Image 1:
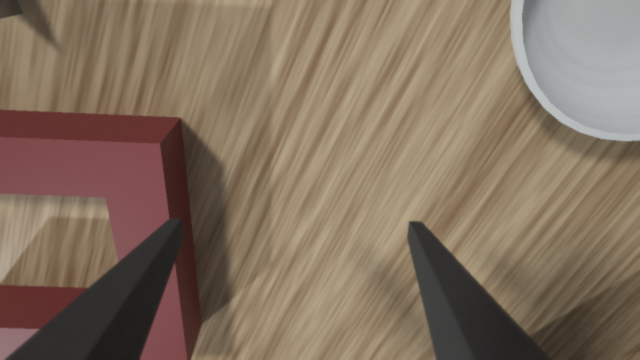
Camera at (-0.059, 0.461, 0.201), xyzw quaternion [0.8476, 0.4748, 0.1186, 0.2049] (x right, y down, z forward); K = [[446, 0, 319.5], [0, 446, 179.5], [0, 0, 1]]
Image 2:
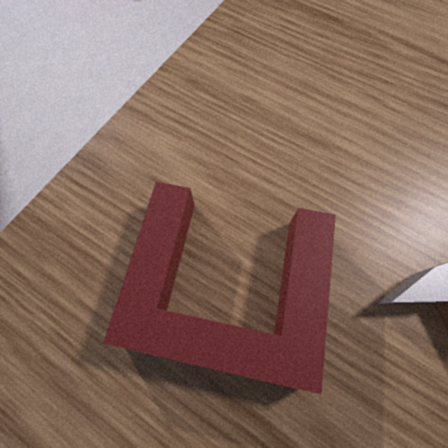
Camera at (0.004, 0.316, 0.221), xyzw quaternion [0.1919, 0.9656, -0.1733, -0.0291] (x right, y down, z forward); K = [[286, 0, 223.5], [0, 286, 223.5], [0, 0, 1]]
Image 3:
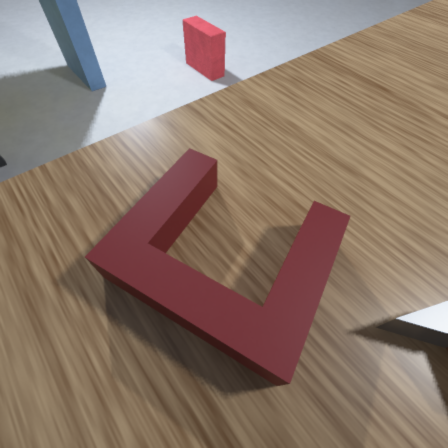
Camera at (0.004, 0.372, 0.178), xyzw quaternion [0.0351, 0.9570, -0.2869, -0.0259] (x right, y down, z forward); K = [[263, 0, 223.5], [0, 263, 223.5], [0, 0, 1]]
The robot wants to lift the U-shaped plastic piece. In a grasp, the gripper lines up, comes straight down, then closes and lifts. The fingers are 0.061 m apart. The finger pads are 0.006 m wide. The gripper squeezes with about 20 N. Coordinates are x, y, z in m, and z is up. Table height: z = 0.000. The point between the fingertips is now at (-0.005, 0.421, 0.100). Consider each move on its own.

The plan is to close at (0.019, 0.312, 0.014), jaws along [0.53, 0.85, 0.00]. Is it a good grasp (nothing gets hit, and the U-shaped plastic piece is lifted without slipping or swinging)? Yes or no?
Yes

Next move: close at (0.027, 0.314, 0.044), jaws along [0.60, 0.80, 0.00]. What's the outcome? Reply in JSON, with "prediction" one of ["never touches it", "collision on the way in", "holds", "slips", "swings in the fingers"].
{"prediction": "never touches it"}

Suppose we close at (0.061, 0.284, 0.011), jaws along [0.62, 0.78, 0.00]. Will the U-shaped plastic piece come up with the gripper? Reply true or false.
false

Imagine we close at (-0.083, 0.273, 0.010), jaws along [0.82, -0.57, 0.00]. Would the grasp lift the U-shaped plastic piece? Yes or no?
Yes

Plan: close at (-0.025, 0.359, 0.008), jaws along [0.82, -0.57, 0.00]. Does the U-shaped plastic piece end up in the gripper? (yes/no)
no

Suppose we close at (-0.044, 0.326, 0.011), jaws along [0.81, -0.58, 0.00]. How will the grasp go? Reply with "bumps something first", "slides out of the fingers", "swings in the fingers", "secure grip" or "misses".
secure grip

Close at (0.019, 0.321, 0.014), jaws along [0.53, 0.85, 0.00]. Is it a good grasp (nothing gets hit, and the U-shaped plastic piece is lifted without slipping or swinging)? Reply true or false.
true

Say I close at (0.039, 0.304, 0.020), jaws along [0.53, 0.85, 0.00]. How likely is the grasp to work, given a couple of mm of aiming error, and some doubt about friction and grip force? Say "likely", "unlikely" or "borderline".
likely

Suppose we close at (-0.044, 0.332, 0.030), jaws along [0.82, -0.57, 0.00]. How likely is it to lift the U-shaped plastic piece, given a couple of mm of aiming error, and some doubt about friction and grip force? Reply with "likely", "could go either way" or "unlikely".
could go either way

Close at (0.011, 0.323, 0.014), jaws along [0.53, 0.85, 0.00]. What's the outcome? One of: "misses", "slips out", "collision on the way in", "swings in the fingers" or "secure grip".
secure grip
